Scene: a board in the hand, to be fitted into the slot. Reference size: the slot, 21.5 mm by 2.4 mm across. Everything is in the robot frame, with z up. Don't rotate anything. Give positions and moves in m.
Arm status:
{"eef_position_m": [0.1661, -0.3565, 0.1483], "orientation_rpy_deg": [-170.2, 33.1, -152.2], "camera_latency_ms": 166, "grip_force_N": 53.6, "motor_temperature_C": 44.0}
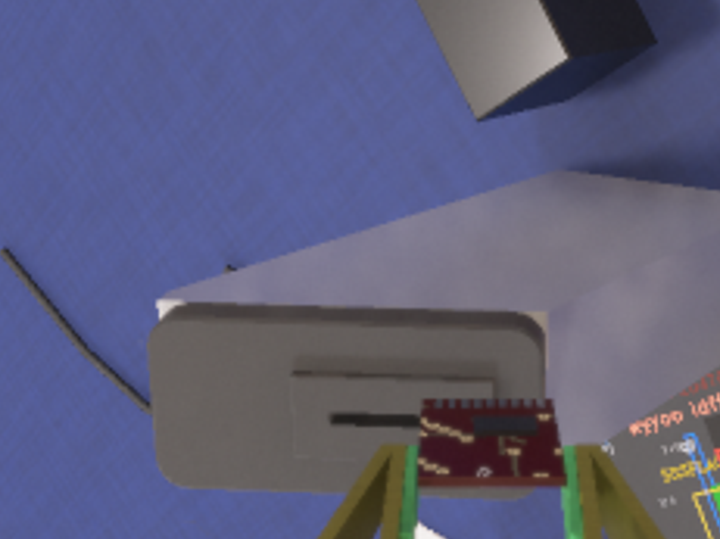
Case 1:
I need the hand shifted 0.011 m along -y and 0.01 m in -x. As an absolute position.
[0.1561, -0.3675, 0.1483]
